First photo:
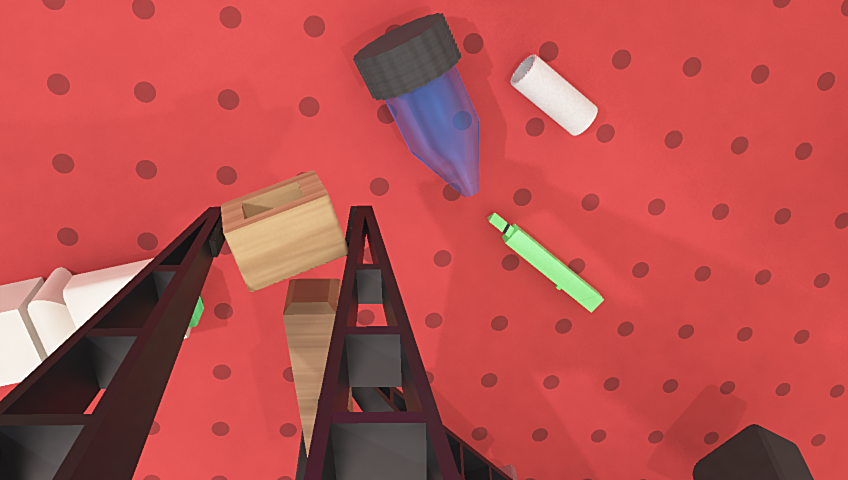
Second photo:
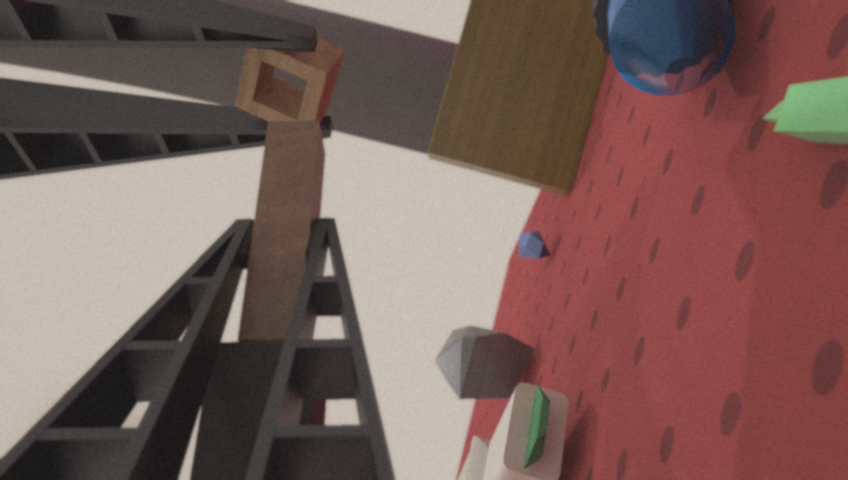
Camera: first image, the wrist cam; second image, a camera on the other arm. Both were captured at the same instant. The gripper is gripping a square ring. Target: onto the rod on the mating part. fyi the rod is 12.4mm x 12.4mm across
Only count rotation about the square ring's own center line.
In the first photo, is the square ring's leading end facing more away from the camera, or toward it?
away
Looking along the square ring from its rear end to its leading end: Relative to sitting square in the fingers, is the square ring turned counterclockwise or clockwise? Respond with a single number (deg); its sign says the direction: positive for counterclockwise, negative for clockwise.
16
